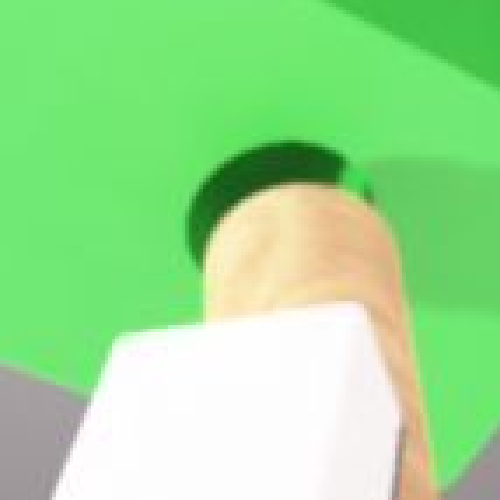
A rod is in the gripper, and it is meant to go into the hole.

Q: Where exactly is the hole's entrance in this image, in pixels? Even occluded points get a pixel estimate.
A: (280, 221)

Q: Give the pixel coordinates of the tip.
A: (301, 256)

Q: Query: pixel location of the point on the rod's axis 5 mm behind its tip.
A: (304, 293)

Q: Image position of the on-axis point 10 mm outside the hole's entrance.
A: (299, 293)

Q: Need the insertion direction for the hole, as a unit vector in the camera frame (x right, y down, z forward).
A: [-0.21, -0.43, 0.88]

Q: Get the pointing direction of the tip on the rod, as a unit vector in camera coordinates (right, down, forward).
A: [-0.10, -0.42, 0.90]

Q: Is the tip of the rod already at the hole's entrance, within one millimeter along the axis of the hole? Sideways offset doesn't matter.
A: no

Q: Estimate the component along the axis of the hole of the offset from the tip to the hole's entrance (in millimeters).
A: 5.5

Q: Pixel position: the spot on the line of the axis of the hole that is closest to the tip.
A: (290, 259)

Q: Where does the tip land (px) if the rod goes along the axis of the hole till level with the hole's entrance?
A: (290, 218)

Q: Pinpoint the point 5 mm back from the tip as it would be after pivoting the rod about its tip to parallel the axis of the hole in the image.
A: (311, 293)

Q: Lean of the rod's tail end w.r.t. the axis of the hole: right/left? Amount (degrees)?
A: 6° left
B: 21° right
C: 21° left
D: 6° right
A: A

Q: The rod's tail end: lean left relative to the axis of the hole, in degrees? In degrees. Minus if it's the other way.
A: +6
